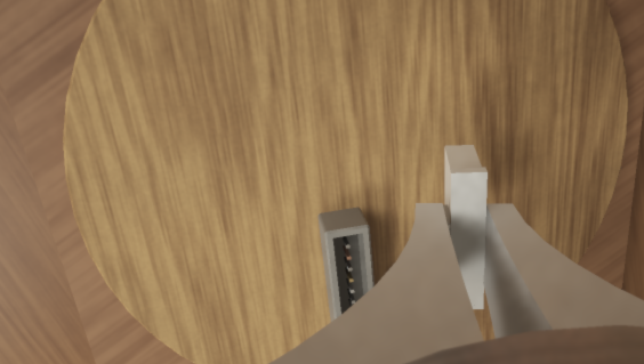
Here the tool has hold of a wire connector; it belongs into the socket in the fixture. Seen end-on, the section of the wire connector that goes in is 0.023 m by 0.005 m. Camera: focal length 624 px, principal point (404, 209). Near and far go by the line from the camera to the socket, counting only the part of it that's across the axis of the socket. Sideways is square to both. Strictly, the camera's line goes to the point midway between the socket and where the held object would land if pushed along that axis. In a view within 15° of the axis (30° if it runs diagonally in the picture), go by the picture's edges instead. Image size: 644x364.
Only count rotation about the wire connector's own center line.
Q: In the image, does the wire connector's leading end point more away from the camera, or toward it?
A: away

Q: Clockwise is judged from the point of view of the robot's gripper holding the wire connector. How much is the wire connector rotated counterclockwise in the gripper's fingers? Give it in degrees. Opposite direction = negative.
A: 3

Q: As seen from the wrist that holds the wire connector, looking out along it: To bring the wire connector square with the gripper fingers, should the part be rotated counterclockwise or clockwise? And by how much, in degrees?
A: 3° clockwise

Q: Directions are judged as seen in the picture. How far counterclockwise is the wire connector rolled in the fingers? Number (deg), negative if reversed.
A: 3

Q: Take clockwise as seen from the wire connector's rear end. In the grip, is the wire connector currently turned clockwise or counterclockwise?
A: counterclockwise
